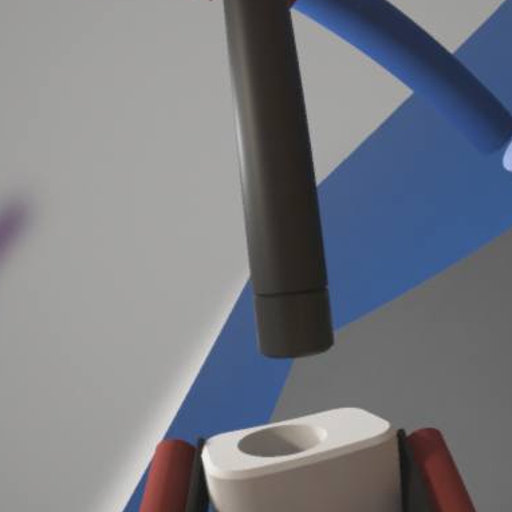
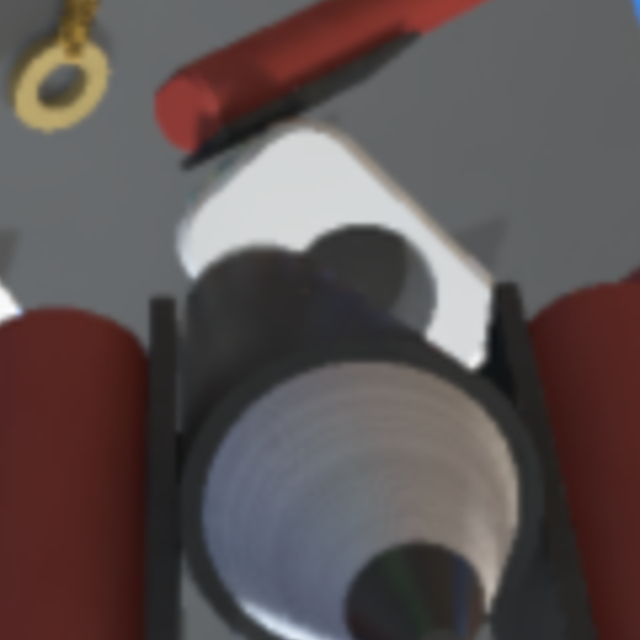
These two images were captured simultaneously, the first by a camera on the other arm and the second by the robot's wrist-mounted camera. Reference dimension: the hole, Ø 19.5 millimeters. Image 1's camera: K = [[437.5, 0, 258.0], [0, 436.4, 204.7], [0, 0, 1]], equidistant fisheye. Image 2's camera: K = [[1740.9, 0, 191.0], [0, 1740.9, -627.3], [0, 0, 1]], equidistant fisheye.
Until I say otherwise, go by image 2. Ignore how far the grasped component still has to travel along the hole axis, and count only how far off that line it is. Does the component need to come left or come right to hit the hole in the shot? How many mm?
Right, 13 mm

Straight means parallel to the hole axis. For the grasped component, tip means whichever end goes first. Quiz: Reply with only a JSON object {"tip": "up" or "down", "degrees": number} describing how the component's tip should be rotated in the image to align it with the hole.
{"tip": "up", "degrees": 3}

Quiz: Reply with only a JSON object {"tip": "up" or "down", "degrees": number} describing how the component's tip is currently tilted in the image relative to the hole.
{"tip": "down", "degrees": 3}
